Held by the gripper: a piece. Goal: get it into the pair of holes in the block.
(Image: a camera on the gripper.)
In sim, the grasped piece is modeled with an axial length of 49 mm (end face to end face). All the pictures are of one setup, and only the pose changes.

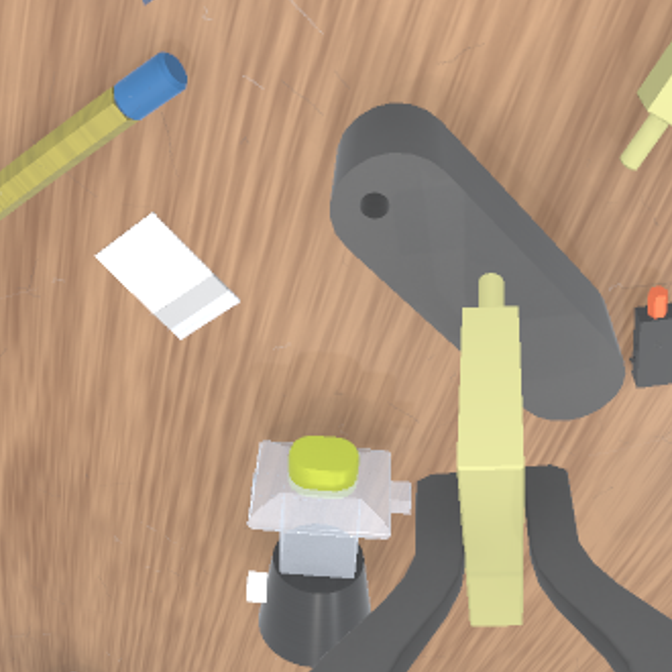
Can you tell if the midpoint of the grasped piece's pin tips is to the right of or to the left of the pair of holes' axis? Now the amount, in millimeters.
10.1 mm right

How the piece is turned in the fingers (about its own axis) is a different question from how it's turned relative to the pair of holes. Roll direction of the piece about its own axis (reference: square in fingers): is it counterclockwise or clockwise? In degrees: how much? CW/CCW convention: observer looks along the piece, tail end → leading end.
1 degree clockwise

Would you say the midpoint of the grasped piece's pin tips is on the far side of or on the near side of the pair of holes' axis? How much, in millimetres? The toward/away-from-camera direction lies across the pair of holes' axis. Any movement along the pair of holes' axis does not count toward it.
13.4 mm to the far side

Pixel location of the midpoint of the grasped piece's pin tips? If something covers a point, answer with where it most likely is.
(493, 350)

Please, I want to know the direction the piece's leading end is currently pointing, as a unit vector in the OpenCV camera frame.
[0.05, -0.56, 0.82]

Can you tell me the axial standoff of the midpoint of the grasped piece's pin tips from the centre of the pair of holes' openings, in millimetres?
13.3

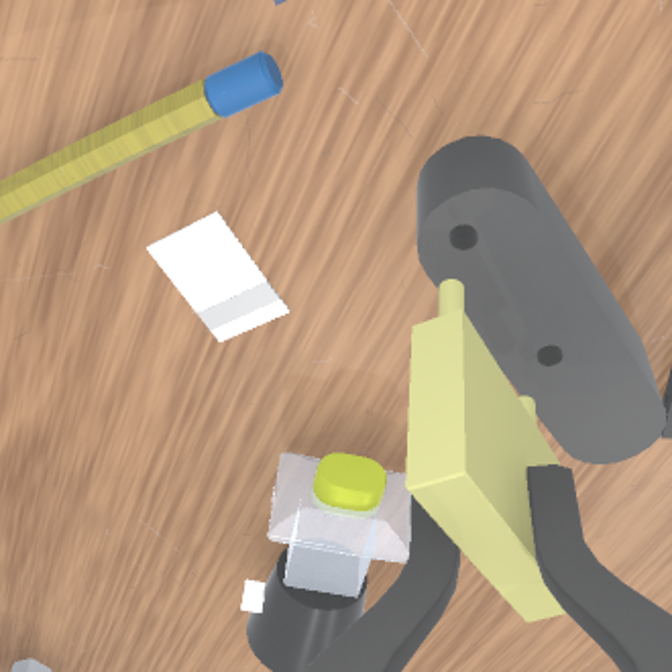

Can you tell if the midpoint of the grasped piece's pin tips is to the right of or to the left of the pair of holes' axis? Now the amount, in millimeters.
5.1 mm left

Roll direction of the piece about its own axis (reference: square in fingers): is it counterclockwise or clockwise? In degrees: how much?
21 degrees counterclockwise

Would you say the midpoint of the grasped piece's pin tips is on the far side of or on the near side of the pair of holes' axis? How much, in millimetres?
4.3 mm to the far side

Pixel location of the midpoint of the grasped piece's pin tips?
(489, 347)

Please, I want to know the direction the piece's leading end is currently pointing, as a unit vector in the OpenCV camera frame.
[0.02, -0.58, 0.82]

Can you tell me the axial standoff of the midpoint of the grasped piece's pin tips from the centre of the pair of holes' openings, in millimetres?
9.4

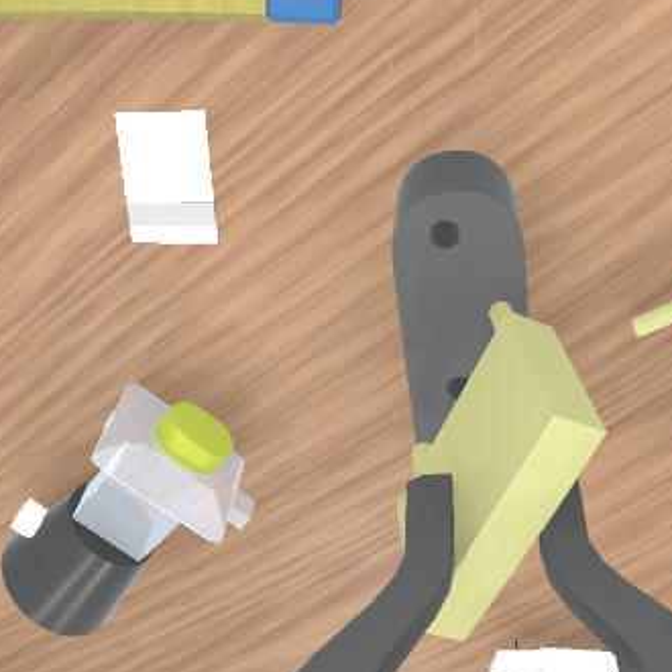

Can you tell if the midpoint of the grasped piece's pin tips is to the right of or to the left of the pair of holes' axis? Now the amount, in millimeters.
1.0 mm right

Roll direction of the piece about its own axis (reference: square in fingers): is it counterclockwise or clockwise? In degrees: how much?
31 degrees clockwise

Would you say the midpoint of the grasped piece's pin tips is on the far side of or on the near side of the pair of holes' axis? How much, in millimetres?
13.5 mm to the far side

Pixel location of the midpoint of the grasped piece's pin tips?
(460, 383)

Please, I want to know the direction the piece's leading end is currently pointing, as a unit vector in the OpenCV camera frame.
[-0.12, -0.34, 0.93]

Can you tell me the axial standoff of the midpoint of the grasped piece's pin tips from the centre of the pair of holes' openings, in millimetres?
4.6

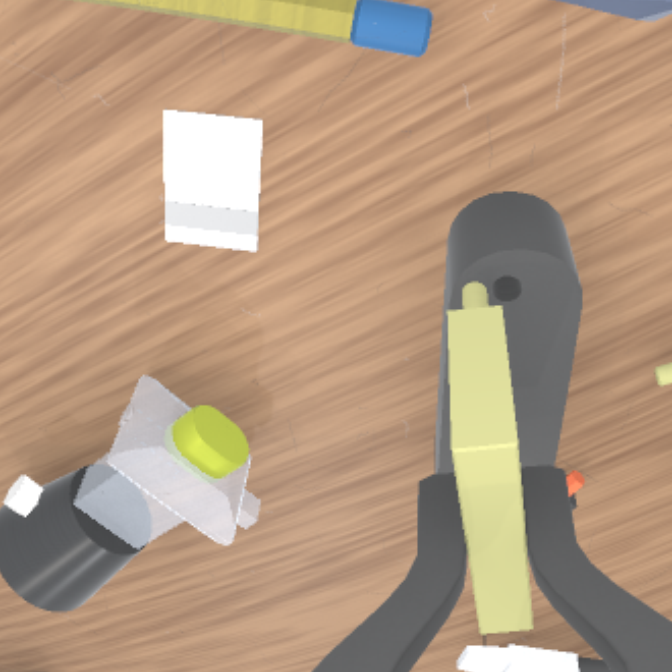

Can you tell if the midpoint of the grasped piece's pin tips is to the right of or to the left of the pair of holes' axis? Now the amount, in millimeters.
3.2 mm left

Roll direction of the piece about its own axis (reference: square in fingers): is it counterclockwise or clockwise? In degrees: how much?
2 degrees counterclockwise

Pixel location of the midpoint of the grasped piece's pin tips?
(482, 363)

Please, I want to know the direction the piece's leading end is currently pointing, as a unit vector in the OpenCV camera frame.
[0.00, -0.47, 0.88]

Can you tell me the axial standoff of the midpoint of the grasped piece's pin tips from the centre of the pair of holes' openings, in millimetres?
0.1

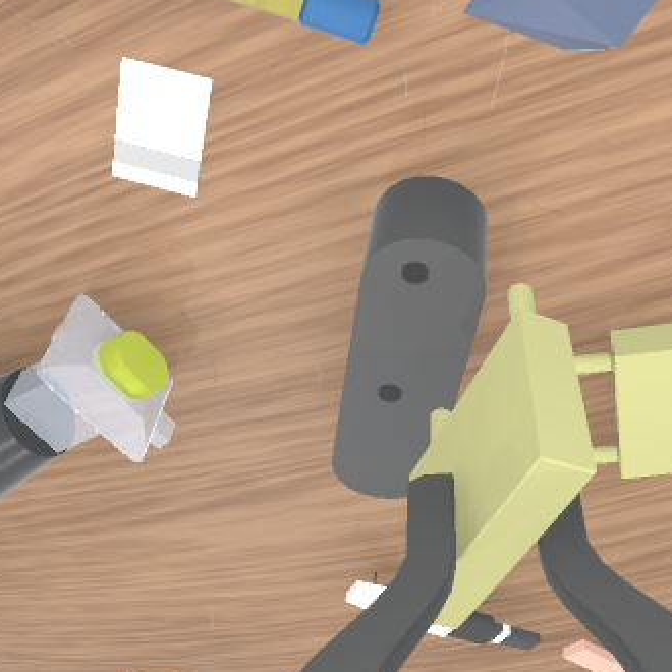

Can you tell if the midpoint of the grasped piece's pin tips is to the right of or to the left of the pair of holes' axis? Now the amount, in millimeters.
16.2 mm right

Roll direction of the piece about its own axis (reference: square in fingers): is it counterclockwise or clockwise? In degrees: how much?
30 degrees clockwise

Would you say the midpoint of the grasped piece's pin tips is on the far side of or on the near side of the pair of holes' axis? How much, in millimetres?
6.4 mm to the near side

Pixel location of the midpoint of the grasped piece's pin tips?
(478, 356)

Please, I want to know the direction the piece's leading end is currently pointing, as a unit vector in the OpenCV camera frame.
[-0.01, -0.52, 0.85]

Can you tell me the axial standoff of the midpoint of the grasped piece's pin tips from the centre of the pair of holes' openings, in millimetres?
11.0

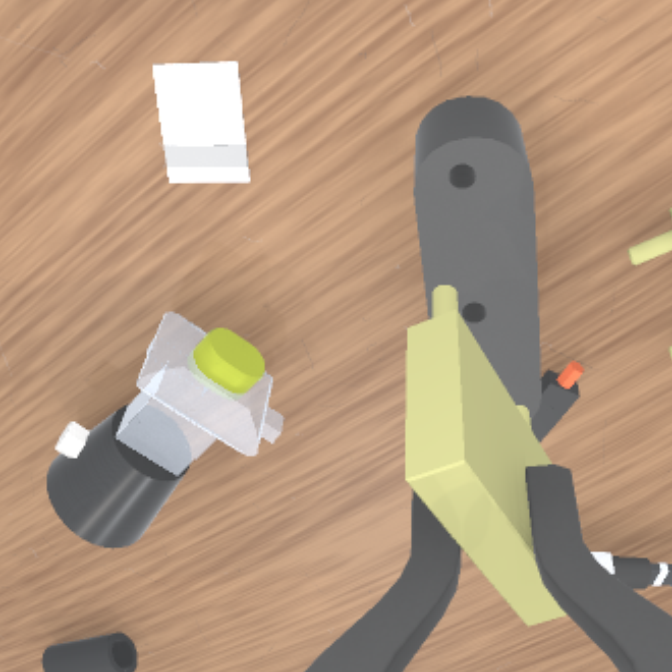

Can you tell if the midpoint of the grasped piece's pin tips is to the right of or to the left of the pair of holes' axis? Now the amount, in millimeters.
1.3 mm right

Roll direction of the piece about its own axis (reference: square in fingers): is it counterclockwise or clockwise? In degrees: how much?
21 degrees counterclockwise

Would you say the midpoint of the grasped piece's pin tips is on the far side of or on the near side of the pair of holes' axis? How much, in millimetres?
7.8 mm to the far side

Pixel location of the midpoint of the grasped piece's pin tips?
(483, 355)

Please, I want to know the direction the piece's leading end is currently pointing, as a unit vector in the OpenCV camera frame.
[-0.01, -0.53, 0.85]

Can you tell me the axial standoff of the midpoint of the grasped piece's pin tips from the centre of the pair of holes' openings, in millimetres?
28.9

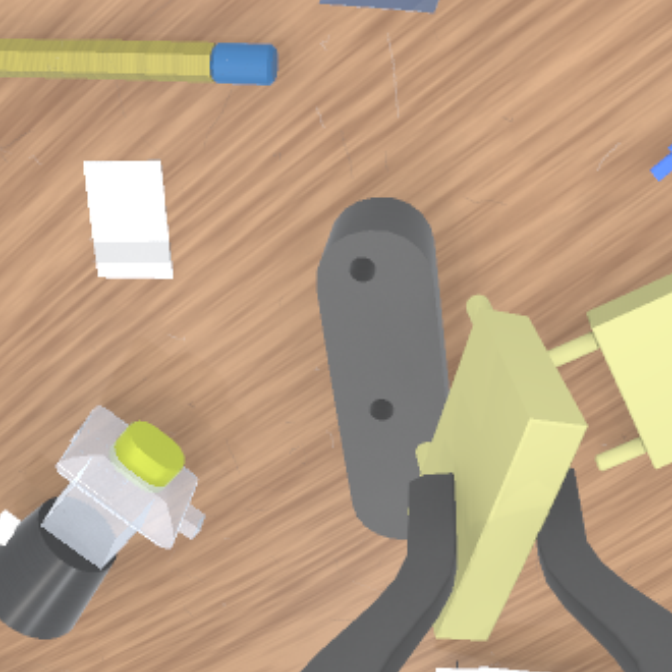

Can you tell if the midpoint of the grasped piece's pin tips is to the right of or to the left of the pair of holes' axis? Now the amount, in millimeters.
17.3 mm right

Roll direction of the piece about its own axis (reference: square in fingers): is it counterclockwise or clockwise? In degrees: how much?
22 degrees clockwise

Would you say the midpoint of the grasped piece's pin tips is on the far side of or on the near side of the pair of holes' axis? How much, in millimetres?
3.3 mm to the near side

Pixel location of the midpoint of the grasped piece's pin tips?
(450, 380)

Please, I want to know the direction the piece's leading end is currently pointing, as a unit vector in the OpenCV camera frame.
[-0.16, -0.36, 0.92]

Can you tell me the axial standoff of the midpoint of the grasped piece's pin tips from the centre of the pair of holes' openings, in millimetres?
20.2

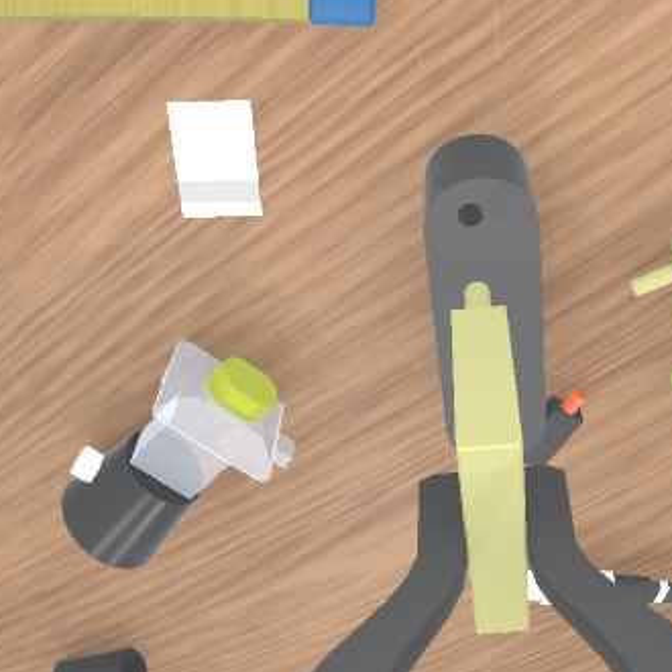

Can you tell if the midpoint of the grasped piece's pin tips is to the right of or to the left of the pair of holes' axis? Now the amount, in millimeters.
0.0 mm

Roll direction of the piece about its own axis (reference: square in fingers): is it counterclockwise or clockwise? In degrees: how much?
0 degrees

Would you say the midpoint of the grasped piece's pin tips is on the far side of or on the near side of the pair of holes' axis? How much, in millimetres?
0.0 mm

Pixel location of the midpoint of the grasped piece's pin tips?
(482, 363)

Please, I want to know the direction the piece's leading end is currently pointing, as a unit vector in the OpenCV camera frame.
[0.00, -0.47, 0.88]

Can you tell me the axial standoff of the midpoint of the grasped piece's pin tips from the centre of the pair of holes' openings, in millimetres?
29.7
